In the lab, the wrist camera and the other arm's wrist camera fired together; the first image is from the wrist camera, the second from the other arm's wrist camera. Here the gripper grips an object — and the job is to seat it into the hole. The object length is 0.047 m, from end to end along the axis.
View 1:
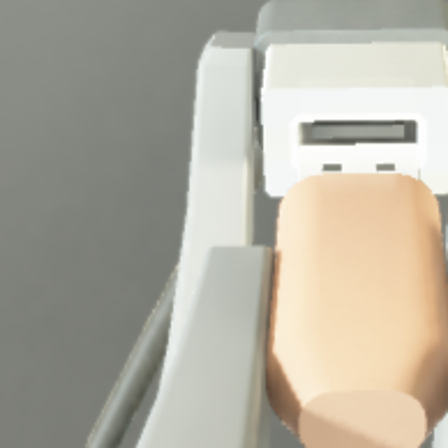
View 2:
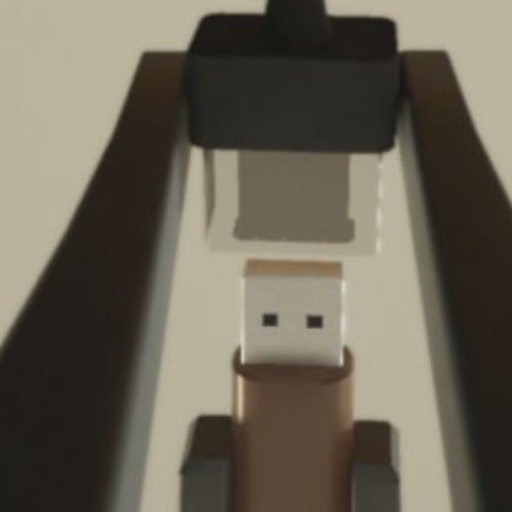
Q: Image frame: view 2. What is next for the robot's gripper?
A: It's lined up and straight, so guide it straight in.
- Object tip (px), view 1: (358, 164)
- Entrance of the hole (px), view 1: (358, 142)
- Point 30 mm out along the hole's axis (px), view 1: (360, 283)
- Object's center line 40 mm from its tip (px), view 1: (361, 378)
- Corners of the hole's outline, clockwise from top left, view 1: (296, 120), (418, 118), (418, 164), (298, 166)
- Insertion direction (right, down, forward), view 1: [-0.02, -0.45, 0.89]
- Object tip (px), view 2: (293, 268)
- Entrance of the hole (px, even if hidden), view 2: (294, 228)
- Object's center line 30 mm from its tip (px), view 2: (292, 478)
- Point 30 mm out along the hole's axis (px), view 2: (292, 443)
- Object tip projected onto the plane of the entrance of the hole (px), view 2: (294, 228)
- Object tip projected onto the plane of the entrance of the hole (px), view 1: (358, 142)
